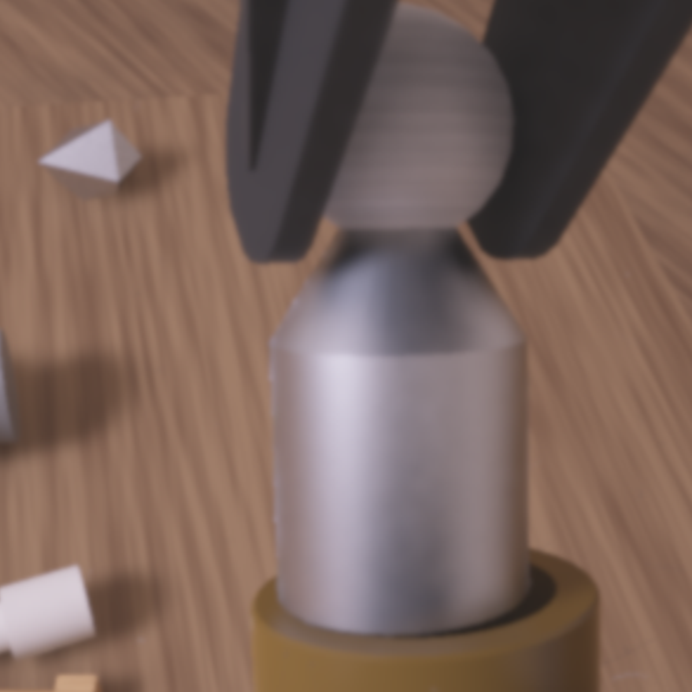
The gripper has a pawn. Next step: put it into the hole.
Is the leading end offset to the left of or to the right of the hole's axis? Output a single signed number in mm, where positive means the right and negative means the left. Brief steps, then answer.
Leading end at (404, 590), hole at (426, 588)
Gap along the axis ≈ 0.3 mm
Pushed straight in, it lands at (405, 593)
Its miss has a component of 21.7 px to the left
Scale that way ≈ 10.68 px/mm
Offset = 21.7 / 10.68 = 2.0 mm
=> -2.0

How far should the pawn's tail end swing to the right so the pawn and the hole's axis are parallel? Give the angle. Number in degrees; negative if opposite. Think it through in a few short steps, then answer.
Leading end at (404, 590)
50 mm back along its center line: (394, 41)
If it were straight, that would be at (389, 42)
The difference has a component of 5.1 px to the right
At about 11.37 px/mm, that's 5.1 / 11.37 = 0.4 mm
Its tail end leans asin(0.4 / 50) = 0° that way
=> 0
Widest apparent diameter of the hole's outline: 263 px
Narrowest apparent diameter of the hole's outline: 88 px
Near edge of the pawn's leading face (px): (404, 636)
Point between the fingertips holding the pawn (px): (375, 231)
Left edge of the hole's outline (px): (294, 594)
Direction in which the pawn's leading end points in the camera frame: [0.01, 0.99, 0.12]
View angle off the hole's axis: 71°
